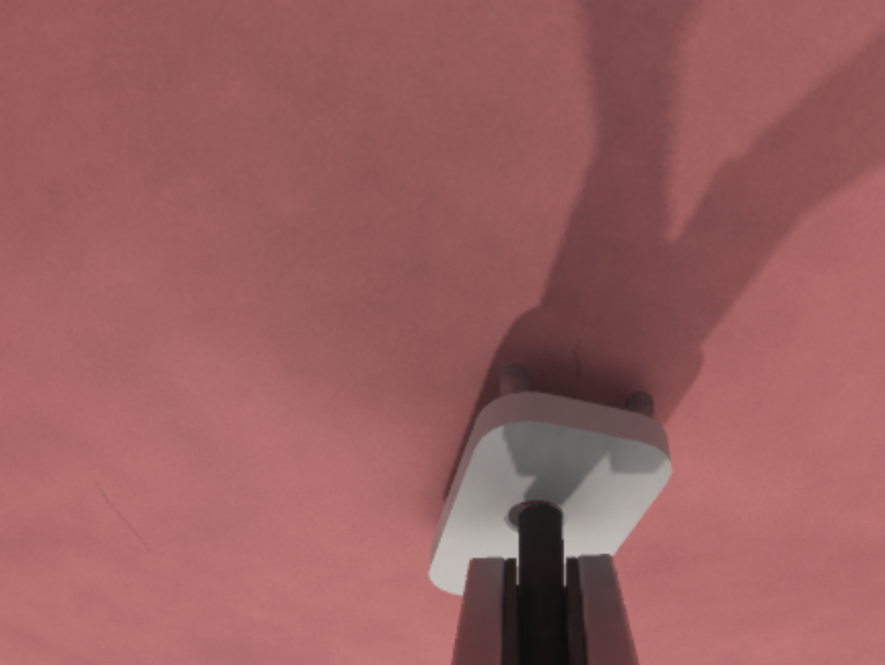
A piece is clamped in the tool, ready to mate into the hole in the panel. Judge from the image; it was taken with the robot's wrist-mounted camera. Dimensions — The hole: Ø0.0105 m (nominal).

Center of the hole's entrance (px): (536, 518)
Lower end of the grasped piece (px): (540, 511)
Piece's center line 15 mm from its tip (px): (541, 584)
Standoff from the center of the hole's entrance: 1.6 mm
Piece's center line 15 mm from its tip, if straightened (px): (541, 584)
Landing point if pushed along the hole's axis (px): (539, 504)

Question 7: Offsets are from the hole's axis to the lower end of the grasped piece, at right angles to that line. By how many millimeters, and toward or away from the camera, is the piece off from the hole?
4.7 mm toward the camera.

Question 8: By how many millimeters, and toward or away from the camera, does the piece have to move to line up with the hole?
4.7 mm away from the camera.
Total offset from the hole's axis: 4.8 mm
